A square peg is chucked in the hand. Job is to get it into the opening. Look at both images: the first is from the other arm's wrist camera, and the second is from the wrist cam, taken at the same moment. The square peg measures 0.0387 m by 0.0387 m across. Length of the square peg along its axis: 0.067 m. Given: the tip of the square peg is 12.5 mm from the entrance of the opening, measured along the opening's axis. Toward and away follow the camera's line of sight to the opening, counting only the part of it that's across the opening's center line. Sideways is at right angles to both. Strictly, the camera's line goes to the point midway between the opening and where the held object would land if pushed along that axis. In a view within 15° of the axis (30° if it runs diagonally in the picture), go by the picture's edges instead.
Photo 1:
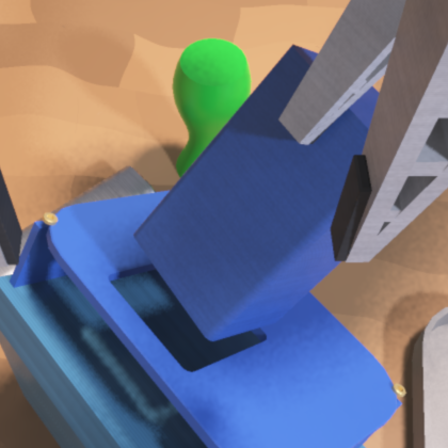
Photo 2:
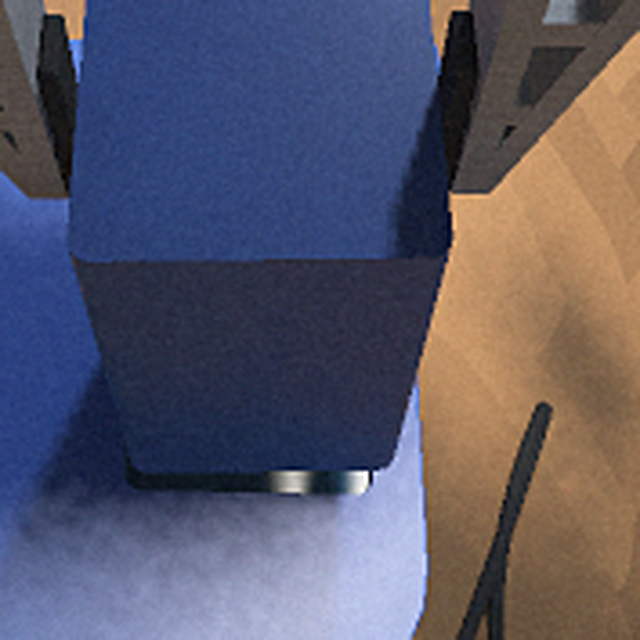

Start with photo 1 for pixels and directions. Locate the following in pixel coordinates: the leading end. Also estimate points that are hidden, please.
x=207, y=279
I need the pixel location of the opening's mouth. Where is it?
x=189, y=308
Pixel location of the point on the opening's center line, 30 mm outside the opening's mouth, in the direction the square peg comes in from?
x=236, y=235
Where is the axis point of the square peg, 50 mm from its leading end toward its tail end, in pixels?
x=324, y=157
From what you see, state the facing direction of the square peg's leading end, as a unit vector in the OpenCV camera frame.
[-0.59, 0.65, 0.48]
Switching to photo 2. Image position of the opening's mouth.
x=250, y=370
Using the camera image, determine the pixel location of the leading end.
x=261, y=348
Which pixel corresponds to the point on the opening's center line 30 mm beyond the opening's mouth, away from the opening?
x=277, y=314
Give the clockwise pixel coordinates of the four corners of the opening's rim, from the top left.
x=133, y=251, x=364, y=261, x=373, y=494, x=123, y=489
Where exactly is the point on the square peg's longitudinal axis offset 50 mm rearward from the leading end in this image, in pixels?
x=259, y=182
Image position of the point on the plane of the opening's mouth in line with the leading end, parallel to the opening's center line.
x=250, y=370
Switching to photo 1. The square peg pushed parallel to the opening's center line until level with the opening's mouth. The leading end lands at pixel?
x=189, y=308
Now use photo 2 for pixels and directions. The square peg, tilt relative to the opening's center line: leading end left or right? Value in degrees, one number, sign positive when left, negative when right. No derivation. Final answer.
-10
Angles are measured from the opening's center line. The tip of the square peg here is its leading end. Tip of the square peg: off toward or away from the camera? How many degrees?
Toward, 3°
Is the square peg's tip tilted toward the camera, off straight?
Yes.
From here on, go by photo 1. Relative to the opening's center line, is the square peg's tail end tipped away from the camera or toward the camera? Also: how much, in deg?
Away, 4 deg
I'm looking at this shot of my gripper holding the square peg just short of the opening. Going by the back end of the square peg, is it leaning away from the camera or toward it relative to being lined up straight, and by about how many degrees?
Away from the camera, 4°
